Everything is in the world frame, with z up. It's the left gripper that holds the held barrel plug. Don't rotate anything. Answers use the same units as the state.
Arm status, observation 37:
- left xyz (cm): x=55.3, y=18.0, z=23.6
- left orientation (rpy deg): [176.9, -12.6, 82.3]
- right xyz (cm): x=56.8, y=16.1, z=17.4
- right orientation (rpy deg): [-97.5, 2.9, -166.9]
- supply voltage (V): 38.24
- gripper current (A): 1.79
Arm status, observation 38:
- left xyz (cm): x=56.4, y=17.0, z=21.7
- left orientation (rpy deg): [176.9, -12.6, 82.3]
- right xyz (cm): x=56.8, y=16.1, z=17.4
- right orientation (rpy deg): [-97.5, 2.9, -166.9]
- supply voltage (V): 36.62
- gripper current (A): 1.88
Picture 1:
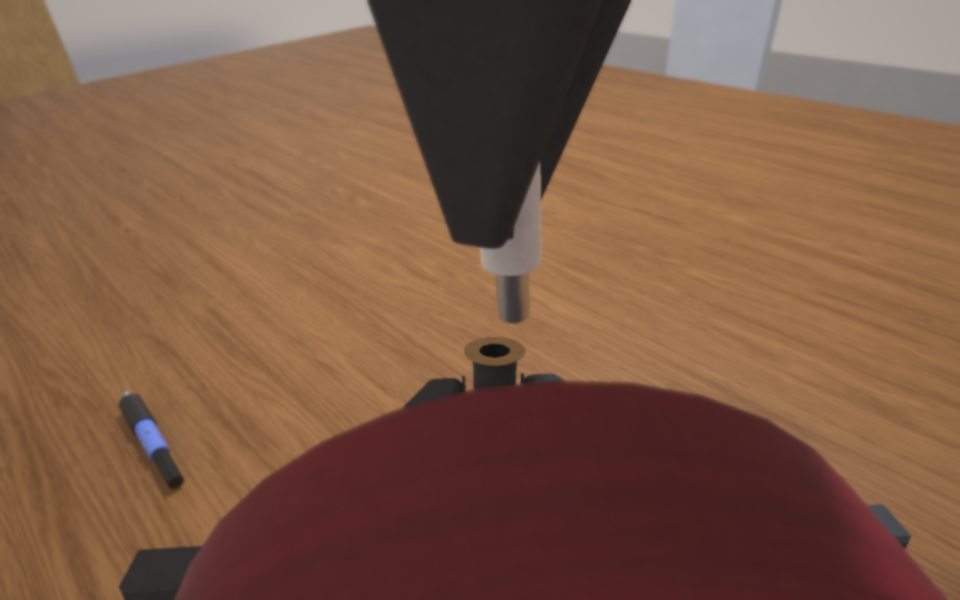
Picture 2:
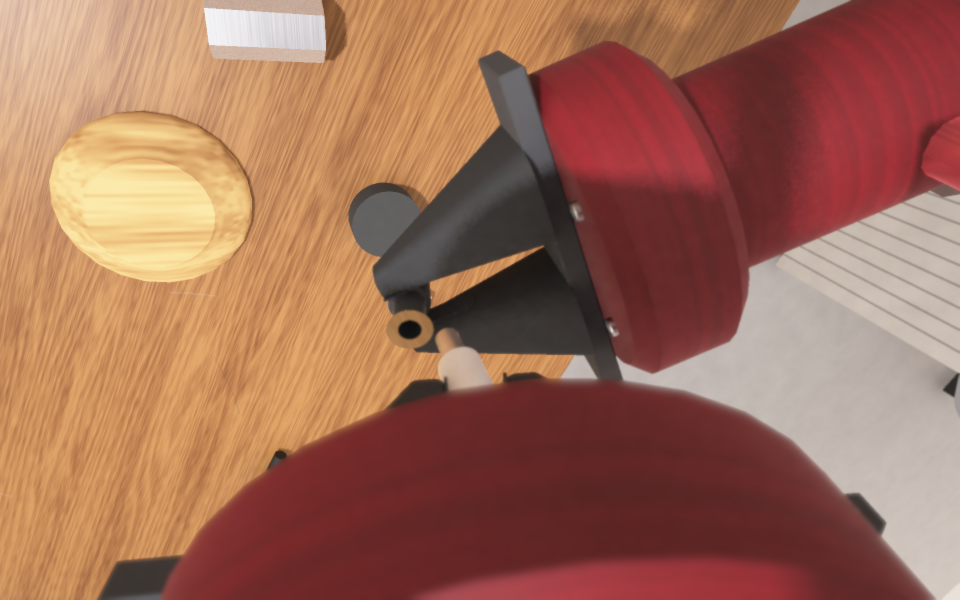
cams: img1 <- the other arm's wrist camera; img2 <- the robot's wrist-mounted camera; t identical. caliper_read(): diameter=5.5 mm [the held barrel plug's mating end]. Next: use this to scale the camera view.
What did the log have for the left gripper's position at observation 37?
x=55.3, y=18.0, z=23.6
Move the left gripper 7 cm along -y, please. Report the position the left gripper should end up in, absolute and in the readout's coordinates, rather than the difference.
x=56.4, y=10.0, z=21.7
